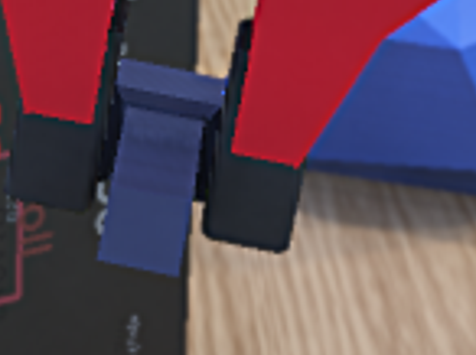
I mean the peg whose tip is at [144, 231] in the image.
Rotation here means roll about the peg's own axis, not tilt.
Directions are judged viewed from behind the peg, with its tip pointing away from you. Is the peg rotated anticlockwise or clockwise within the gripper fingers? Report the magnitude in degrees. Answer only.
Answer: 0 degrees
